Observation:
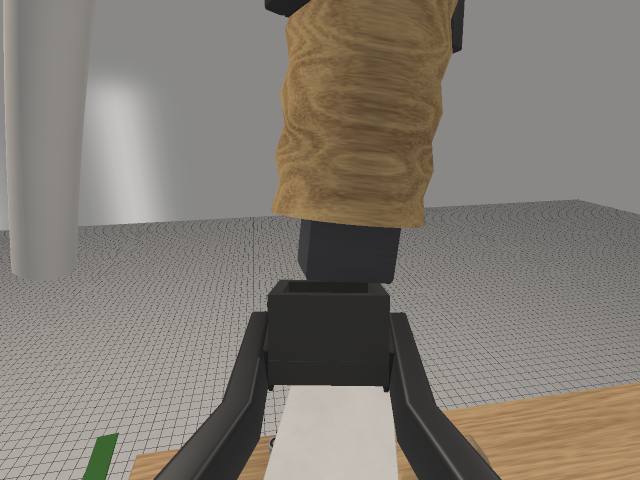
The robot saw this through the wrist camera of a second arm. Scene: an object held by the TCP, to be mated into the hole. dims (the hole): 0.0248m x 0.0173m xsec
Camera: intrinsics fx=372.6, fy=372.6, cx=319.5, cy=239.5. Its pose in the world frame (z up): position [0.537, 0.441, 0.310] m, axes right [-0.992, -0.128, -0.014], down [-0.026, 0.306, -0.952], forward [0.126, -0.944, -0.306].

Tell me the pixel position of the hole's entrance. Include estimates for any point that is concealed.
[328, 286]

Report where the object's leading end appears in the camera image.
[342, 273]

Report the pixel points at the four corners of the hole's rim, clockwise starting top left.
[289, 281], [368, 281], [375, 293], [282, 292]

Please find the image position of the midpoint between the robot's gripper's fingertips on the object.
[373, 31]

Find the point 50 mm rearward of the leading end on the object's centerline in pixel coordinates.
[364, 91]

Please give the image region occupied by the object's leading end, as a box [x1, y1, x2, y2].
[299, 264, 390, 283]

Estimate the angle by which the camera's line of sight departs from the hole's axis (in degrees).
79°

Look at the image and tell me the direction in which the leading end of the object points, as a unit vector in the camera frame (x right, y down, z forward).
[-0.10, 0.98, 0.18]

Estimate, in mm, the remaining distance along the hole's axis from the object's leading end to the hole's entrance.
3.9 mm

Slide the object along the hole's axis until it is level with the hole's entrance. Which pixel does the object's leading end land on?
[342, 287]

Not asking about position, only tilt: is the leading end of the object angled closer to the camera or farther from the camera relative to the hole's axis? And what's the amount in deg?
farther, 7°

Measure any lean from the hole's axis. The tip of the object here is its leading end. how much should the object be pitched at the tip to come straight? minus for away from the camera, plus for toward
+7°

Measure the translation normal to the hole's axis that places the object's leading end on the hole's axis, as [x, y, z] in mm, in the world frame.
[4.0, -0.1, -0.1]

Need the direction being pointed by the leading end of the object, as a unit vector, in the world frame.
[0.10, 0.14, -0.98]

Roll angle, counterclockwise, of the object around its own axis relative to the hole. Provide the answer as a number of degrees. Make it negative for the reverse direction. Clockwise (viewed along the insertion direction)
13

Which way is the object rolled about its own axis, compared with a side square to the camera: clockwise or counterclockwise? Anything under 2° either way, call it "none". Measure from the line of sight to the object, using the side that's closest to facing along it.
counterclockwise

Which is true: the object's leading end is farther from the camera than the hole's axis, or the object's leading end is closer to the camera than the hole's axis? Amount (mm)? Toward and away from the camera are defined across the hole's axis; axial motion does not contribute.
closer, 0.4 mm

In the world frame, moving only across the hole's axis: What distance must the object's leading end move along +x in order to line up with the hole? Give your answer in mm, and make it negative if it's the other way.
4.0
